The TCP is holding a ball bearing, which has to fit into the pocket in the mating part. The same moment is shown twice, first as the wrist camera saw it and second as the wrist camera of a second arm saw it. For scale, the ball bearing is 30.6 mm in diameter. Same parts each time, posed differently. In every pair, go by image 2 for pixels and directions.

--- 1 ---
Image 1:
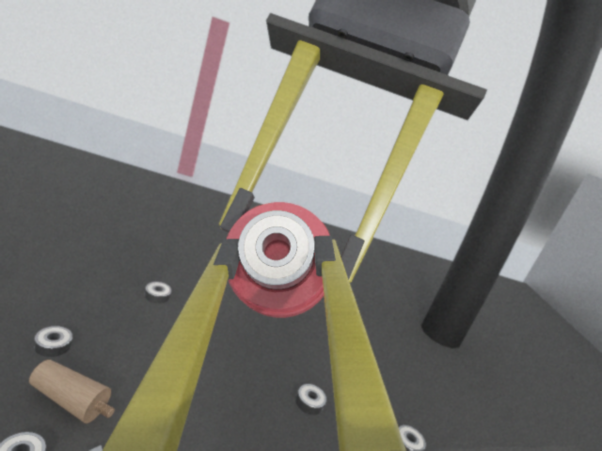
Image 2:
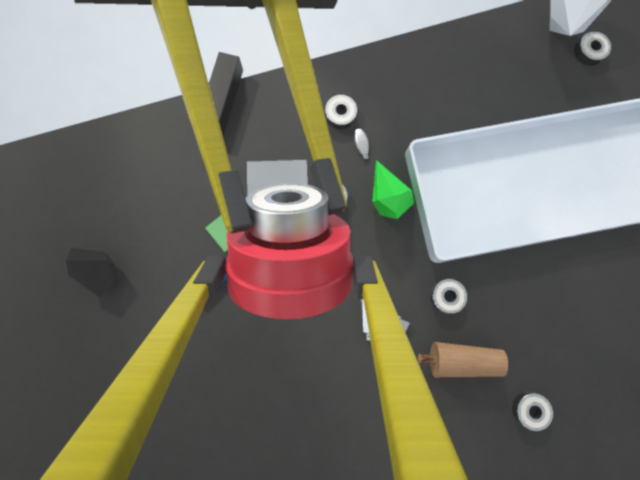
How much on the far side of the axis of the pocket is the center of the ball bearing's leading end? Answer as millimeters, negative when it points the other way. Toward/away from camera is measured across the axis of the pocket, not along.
0

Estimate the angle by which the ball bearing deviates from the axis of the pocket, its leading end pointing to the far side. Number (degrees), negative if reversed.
0

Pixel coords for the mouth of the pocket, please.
[288, 229]

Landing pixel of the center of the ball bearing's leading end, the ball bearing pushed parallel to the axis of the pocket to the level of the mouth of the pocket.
[288, 229]

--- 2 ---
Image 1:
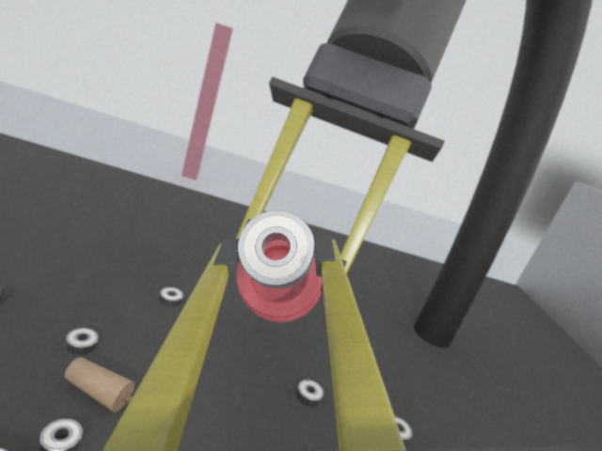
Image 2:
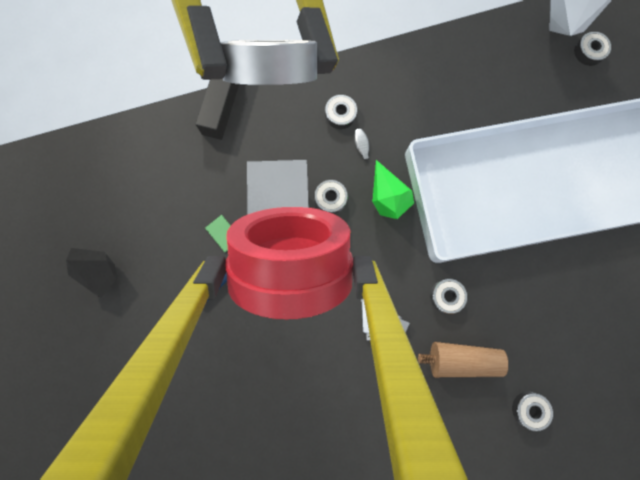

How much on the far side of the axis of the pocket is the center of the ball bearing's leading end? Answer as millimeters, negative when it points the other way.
+1

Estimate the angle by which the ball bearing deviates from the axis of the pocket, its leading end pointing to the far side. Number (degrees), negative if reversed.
0

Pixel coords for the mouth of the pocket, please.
[288, 229]

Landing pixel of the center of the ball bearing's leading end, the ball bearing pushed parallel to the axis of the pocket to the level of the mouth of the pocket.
[277, 229]
